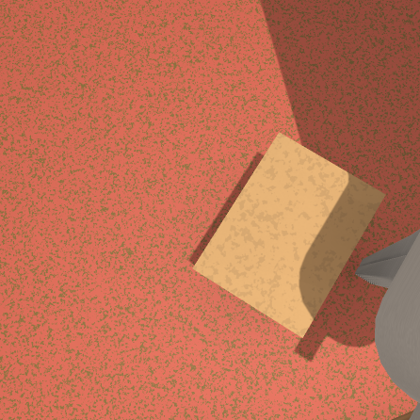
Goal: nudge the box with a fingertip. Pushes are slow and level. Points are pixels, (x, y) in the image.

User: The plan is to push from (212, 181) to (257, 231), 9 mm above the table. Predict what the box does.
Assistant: It slides along with almost no turn.
